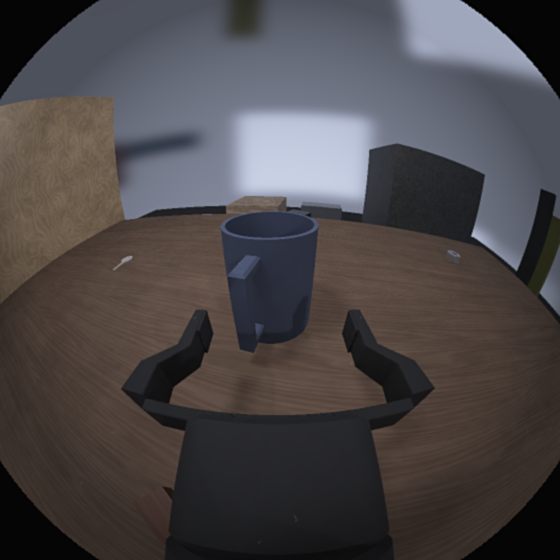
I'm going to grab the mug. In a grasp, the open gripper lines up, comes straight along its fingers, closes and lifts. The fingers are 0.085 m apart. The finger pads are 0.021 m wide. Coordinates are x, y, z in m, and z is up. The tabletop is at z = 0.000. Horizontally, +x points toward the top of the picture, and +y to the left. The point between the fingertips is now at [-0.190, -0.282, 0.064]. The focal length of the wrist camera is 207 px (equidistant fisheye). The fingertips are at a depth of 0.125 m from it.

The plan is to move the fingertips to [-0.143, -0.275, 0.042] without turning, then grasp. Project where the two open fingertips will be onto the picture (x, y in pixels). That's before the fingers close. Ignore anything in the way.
[221, 302] and [319, 302]

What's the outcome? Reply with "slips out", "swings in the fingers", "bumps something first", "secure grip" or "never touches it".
secure grip

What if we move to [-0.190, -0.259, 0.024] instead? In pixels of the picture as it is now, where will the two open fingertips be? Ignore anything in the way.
[195, 357] and [304, 360]

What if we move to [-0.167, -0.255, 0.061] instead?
[187, 301] and [300, 303]
